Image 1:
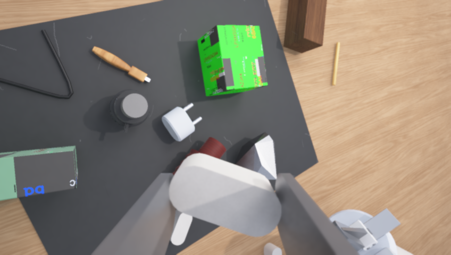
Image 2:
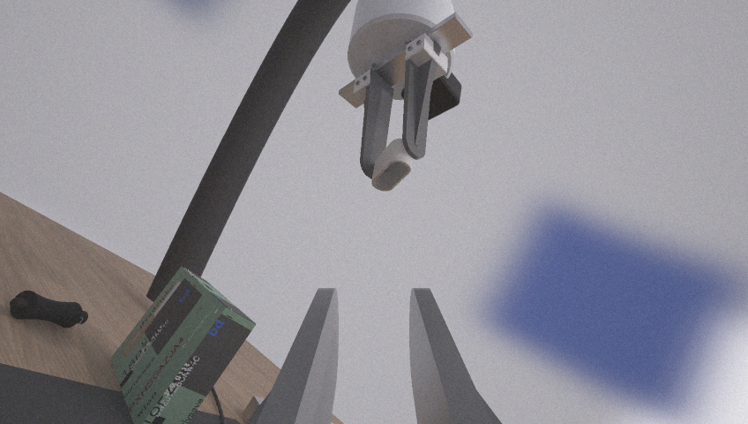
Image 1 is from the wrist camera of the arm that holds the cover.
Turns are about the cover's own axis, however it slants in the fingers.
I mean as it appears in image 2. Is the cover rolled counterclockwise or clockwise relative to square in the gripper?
Counterclockwise

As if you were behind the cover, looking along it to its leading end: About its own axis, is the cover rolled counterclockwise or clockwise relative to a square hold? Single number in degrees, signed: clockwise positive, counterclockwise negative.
19.9

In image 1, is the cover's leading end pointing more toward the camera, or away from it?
Away

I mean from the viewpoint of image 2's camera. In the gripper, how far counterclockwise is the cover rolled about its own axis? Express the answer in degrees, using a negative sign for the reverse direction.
19.9
